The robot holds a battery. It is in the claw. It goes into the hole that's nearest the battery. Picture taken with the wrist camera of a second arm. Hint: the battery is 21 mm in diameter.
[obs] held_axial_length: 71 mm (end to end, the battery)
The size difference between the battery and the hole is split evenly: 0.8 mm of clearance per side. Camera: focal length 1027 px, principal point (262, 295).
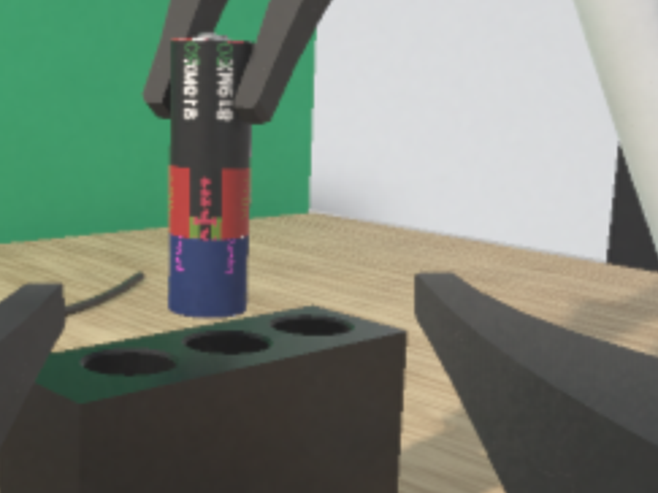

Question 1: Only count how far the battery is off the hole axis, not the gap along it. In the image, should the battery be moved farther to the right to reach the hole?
Yes

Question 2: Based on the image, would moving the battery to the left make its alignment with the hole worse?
Yes

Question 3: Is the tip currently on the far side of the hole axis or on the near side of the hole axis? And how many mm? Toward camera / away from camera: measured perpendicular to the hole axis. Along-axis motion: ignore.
Unclear from this view: somewhere between 3.0 mm to the near side and 9.0 mm to the far side. I'd look again from closer, or from another side.

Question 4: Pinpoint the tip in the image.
(207, 310)

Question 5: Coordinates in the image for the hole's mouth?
(227, 341)

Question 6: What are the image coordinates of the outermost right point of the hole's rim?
(269, 342)

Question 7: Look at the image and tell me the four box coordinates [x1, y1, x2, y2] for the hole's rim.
[185, 331, 269, 353]

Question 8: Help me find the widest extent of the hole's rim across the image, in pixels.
84

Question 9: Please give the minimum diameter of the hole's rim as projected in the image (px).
22

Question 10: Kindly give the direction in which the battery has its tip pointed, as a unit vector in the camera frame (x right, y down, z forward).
[-0.03, 0.98, 0.22]

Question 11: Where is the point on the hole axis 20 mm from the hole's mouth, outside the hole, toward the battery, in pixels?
(229, 268)

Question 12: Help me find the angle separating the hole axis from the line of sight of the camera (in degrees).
75

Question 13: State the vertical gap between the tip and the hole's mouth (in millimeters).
8.5

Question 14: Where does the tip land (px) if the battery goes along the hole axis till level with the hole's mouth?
(207, 340)
